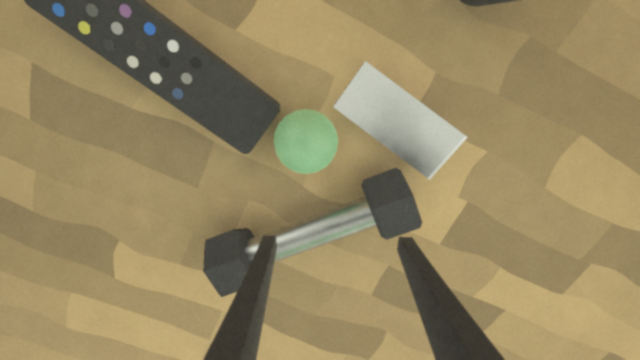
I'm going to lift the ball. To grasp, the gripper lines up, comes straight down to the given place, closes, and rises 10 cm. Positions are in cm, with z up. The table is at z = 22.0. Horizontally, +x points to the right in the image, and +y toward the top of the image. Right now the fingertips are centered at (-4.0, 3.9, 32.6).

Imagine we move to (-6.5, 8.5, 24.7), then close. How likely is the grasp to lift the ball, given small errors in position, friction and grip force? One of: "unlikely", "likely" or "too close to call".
unlikely

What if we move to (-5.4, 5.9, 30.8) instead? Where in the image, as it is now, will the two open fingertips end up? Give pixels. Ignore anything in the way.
(250, 186) and (364, 187)

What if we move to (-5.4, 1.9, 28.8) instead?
(263, 235) and (356, 236)

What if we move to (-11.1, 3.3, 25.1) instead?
(188, 189) and (269, 190)

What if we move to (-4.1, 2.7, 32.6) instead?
(275, 263) and (393, 264)
